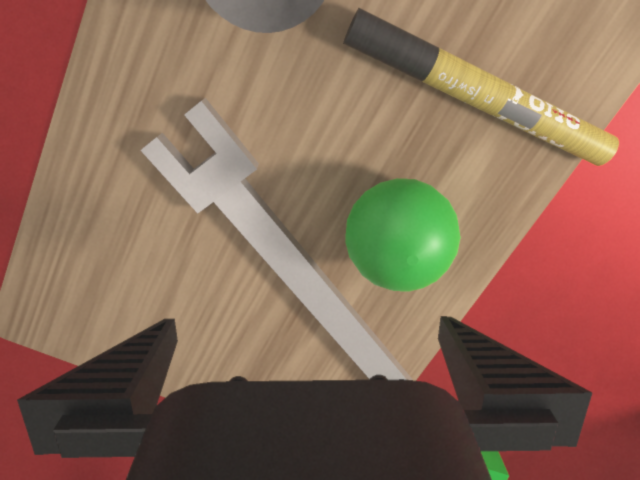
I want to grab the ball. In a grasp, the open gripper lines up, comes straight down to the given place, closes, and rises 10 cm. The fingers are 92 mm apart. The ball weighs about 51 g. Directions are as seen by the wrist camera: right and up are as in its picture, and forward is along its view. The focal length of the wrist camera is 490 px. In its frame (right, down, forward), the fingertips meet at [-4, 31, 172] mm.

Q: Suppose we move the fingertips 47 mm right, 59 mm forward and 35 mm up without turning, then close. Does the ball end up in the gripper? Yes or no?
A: Yes
